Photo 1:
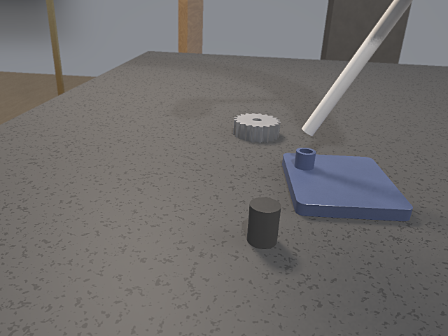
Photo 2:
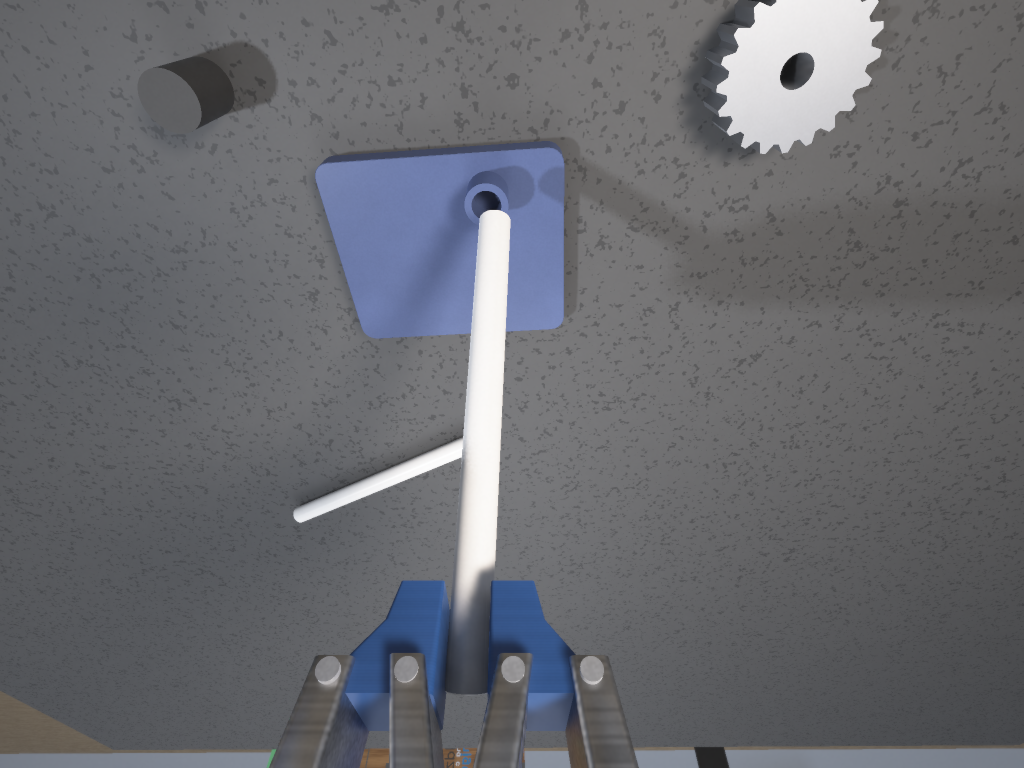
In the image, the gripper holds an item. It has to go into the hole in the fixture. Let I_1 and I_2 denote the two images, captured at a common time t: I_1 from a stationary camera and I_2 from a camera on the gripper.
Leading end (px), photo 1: (307, 131)
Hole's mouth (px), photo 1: (306, 151)
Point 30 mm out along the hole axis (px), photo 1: (311, 114)
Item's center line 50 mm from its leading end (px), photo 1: (347, 77)
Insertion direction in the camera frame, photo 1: [-0.04, 0.92, 0.40]
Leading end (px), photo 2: (495, 220)
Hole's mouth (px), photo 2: (486, 205)
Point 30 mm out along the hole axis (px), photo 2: (482, 242)
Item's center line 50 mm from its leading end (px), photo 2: (486, 357)
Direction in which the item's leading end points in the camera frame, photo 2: [0.03, -0.92, 0.38]
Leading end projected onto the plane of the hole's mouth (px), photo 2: (496, 204)
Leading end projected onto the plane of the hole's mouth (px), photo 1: (304, 149)

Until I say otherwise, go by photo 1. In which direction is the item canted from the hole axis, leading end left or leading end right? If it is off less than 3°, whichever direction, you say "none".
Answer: Left

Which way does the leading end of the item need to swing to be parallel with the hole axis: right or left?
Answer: Right

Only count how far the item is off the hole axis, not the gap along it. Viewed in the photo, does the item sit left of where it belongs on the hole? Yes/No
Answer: Yes

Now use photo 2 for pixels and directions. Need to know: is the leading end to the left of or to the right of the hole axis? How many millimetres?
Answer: Right, 3.4 mm

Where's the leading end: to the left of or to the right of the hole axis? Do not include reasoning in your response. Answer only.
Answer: Right

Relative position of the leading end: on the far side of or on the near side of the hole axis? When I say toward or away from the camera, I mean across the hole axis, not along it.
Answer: Near side
